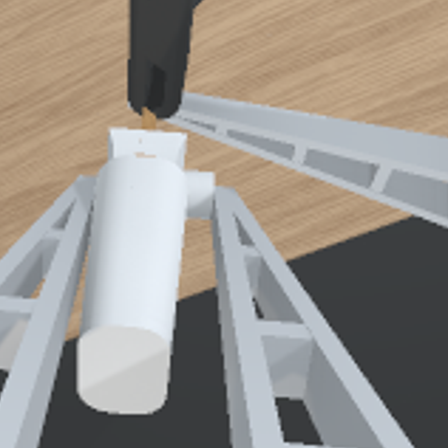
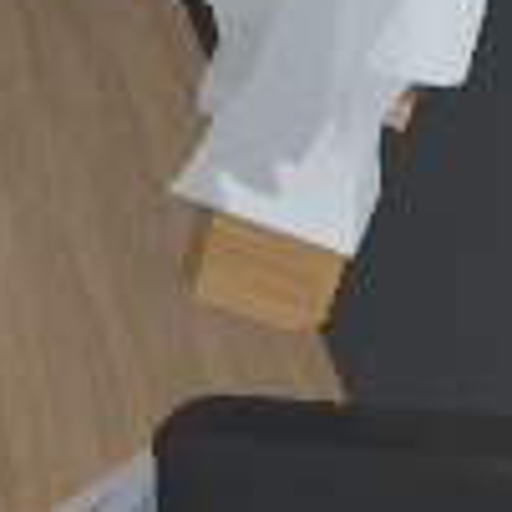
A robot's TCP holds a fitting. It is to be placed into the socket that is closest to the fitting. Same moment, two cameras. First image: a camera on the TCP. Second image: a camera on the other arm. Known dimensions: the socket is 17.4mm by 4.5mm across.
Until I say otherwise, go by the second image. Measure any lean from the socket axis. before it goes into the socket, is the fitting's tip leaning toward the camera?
no
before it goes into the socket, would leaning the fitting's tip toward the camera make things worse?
no
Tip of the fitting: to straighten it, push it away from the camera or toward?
Toward
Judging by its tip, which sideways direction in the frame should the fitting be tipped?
Right
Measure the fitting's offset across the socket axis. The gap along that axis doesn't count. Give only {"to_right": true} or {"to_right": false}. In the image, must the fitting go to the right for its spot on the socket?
{"to_right": true}
